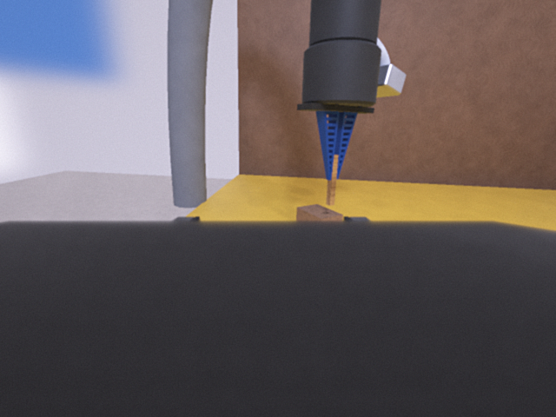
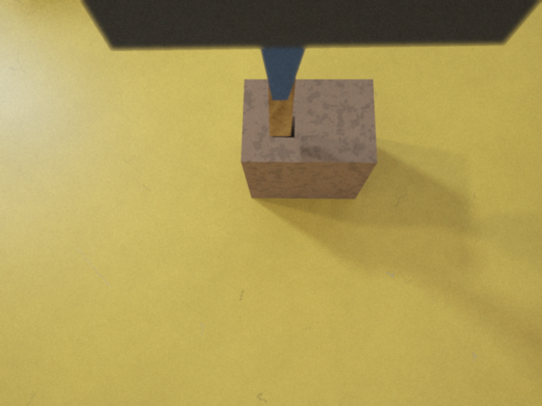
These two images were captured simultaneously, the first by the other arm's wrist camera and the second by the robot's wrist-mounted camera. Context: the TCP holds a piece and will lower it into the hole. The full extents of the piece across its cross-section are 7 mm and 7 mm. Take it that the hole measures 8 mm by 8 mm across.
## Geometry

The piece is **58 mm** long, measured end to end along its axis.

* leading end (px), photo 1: (330, 204)
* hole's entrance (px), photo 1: (325, 212)
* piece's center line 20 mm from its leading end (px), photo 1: (331, 188)
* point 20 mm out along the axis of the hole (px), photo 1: (327, 196)
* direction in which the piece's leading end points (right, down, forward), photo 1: [-0.02, 0.96, 0.28]
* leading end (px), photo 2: (279, 126)
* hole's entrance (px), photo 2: (283, 126)
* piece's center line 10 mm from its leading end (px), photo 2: (280, 112)
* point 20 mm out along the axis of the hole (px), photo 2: (283, 98)
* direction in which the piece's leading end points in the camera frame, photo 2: [0.01, 0.26, 0.96]
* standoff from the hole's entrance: 0.010 m
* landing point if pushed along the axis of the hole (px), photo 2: (280, 138)
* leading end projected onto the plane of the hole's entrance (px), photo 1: (329, 212)
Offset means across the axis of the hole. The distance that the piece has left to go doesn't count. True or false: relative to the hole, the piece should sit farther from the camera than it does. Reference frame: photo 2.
True
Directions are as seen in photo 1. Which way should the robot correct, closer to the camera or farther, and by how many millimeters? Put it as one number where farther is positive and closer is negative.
-2 mm
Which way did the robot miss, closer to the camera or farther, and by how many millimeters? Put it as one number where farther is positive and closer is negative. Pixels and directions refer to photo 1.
+2 mm
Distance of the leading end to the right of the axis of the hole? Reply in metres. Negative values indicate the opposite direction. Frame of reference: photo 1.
0.004
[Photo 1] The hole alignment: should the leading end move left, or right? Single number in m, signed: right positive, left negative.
-0.004
